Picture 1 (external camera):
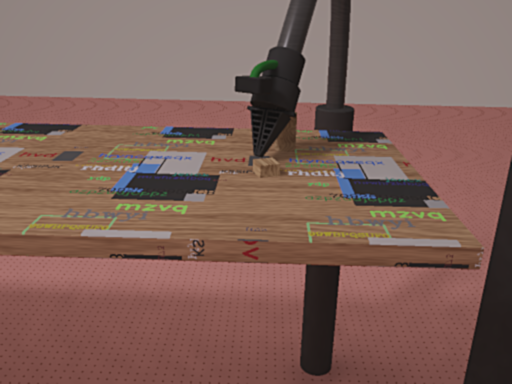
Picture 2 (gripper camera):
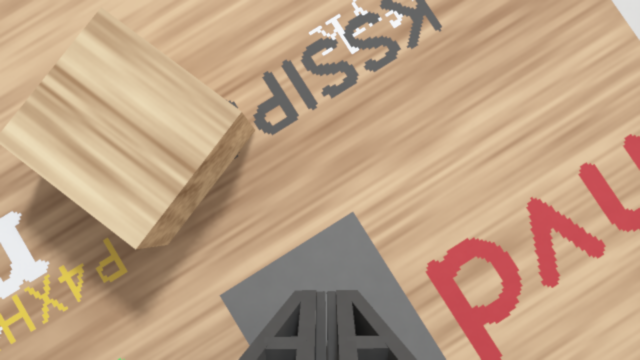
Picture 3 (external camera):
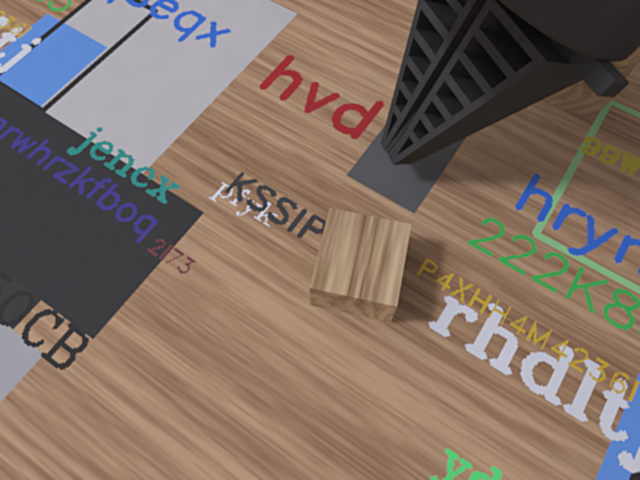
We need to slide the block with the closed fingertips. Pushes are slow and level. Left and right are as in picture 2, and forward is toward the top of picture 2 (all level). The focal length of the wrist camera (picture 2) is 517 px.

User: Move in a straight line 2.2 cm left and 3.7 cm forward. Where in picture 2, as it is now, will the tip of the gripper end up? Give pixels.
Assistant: [215, 120]

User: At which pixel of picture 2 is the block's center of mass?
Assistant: [136, 134]

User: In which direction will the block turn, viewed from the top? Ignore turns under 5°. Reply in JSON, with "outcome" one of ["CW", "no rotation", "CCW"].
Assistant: {"outcome": "CCW"}
